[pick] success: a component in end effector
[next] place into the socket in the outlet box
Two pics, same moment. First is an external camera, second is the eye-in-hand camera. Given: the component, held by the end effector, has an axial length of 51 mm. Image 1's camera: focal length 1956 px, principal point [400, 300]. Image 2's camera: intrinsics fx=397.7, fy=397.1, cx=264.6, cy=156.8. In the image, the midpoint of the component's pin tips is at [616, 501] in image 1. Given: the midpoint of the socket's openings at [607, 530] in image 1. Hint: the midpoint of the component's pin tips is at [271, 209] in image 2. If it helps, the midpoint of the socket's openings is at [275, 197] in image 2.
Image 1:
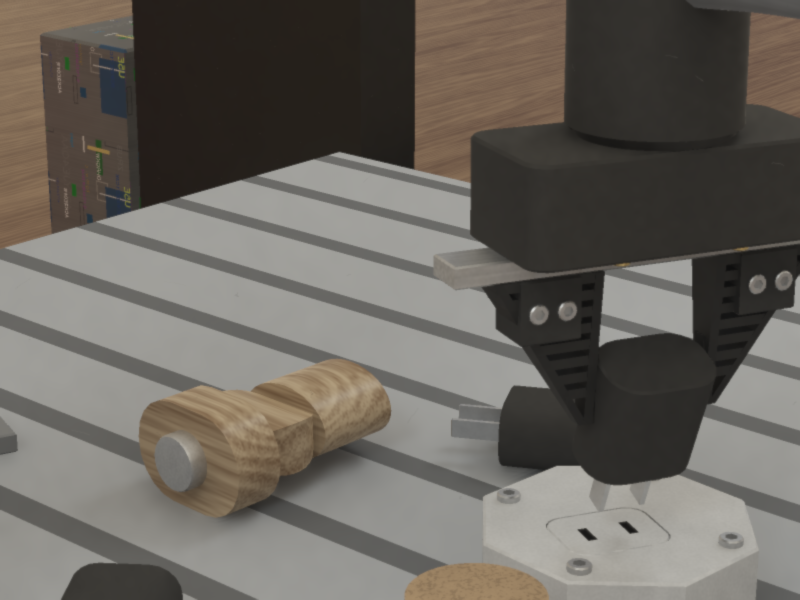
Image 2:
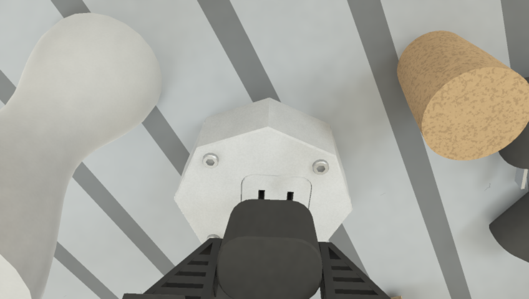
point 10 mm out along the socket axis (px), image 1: [609, 498]
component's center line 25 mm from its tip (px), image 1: [635, 434]
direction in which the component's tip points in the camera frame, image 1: [-0.14, 0.78, 0.61]
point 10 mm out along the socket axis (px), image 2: [275, 212]
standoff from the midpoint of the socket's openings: 9 mm
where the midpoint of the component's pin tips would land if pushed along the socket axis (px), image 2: [272, 195]
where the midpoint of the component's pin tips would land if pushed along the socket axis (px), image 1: [614, 531]
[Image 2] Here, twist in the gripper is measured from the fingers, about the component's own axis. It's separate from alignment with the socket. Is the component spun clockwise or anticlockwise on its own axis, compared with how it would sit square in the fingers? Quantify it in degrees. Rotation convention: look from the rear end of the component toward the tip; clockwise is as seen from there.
0°
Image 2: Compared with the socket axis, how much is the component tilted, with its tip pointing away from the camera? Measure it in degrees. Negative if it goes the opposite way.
20
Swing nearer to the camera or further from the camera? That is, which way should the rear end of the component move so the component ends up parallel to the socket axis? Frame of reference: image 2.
further
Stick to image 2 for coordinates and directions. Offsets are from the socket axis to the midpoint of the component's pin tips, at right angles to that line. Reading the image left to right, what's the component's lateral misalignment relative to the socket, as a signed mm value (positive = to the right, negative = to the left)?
-1 mm
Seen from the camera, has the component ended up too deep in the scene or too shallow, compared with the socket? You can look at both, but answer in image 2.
Too shallow
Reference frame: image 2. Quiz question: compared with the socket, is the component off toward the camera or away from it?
Toward it
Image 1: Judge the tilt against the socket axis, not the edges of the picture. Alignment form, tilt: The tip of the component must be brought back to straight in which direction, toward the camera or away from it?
The tip must be brought back 18° toward the camera.
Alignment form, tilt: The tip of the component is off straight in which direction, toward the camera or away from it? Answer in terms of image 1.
The tip is off straight by 18° away from the camera.
